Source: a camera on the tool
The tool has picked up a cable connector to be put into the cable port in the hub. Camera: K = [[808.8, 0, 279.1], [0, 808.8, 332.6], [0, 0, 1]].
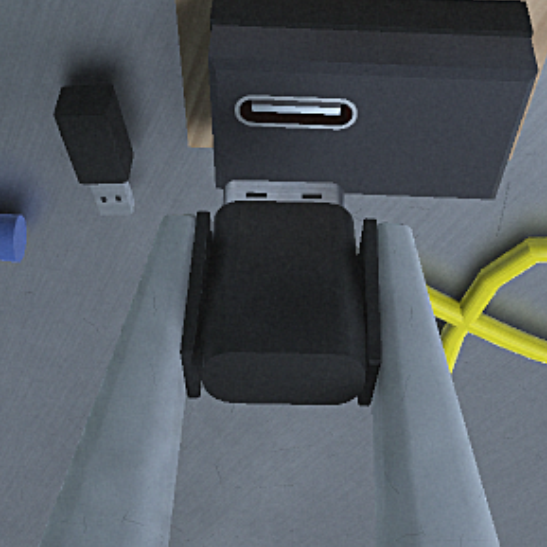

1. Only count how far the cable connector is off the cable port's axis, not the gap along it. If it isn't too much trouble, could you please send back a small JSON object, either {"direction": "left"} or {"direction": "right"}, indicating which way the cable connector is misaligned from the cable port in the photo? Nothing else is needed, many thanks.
{"direction": "left"}
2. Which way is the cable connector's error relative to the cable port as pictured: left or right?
Left
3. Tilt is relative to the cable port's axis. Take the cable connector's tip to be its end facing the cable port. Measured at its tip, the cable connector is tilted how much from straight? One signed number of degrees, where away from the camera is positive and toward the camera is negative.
+12.2°
